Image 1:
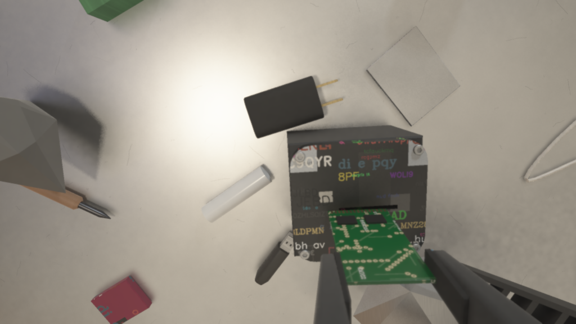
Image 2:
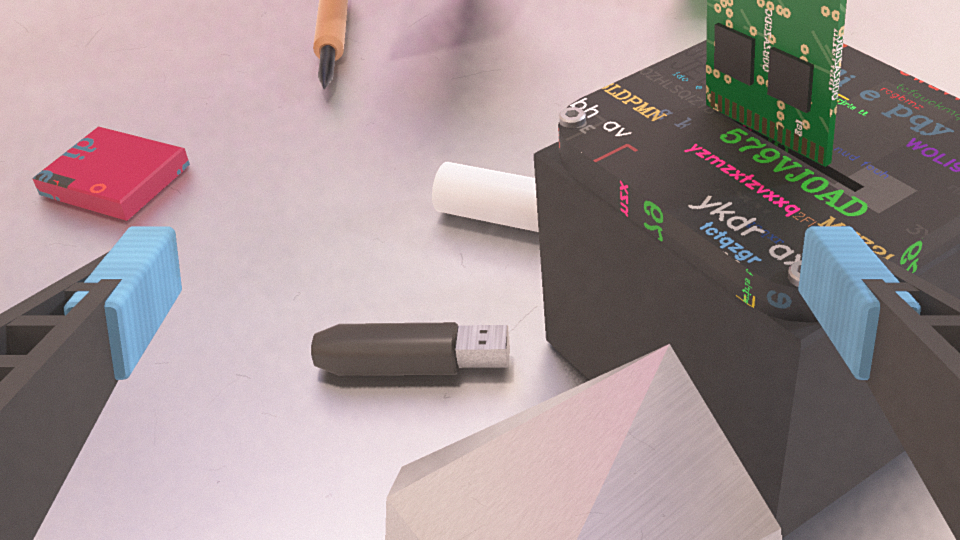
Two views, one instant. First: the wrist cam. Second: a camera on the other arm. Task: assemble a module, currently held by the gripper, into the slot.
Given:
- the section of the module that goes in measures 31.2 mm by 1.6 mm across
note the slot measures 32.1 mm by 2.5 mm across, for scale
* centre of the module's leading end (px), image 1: [356, 211]
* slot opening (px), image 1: [368, 208]
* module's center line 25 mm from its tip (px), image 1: [365, 231]
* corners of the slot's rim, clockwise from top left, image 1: [338, 208], [397, 204], [397, 208], [338, 212]
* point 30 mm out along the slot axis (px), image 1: [385, 232]
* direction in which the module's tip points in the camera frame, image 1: [0.04, -0.22, 0.97]
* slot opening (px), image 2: [793, 150]
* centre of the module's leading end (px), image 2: [765, 133]
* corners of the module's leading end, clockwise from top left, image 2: [705, 105], [711, 102], [831, 164], [825, 167]
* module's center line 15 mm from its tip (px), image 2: [768, 63]
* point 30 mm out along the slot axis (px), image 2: [810, 6]
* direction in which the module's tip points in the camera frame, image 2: [0.12, 0.78, 0.62]
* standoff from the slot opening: 1.0 mm
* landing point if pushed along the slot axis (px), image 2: [765, 137]
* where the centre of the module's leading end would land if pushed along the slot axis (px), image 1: [356, 210]

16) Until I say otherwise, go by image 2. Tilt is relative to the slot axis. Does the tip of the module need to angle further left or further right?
Further left

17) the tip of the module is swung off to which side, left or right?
right

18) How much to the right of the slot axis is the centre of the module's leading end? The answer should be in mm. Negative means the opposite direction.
-5.4

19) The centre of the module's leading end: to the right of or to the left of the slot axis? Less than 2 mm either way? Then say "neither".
left

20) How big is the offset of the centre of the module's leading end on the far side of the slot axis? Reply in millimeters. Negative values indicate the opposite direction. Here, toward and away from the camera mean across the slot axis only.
3.6

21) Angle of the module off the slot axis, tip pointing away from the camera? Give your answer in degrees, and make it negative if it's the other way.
-2

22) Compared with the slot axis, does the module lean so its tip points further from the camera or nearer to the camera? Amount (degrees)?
2° nearer
